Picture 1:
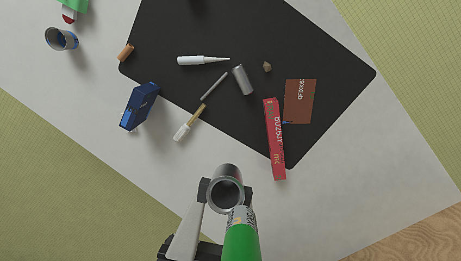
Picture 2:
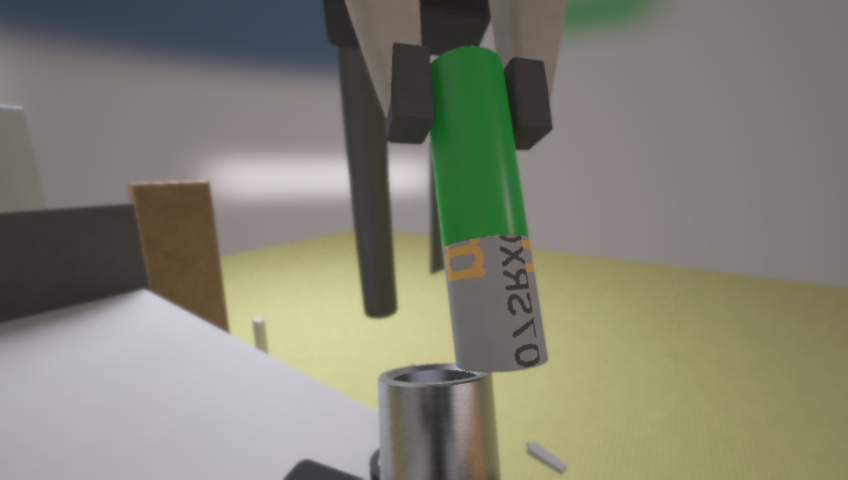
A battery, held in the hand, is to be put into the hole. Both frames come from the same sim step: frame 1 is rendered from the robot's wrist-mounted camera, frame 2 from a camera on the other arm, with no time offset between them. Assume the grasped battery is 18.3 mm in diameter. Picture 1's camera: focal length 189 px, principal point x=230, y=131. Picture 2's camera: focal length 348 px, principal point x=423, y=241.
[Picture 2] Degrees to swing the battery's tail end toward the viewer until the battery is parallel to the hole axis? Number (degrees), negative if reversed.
-1.2

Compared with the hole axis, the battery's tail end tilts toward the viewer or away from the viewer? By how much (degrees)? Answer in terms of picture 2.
toward, 1.2°

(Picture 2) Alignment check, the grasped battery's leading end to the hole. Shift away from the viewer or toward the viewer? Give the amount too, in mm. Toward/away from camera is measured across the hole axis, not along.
away, 10.6 mm

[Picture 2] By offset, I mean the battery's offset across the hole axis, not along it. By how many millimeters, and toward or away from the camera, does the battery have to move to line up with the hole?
10.6 mm away from the camera.

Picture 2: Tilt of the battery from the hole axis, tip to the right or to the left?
right

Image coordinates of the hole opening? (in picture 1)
x=225, y=195

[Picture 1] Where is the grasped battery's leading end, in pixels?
x=241, y=218

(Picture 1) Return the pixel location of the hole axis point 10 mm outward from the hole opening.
x=224, y=200

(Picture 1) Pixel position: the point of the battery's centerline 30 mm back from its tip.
x=241, y=247

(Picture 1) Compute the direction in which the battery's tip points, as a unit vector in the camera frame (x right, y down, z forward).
[0.07, -0.01, 1.00]

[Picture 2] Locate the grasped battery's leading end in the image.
x=501, y=363

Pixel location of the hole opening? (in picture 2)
x=434, y=372

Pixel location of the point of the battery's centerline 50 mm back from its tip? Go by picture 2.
x=470, y=133

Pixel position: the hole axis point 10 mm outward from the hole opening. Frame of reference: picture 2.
x=432, y=328

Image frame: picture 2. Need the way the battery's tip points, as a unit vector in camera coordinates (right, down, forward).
[0.10, 0.98, -0.17]

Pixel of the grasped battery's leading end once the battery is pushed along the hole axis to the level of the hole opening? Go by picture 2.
x=502, y=379

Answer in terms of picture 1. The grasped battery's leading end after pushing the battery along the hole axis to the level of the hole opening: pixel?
x=241, y=216
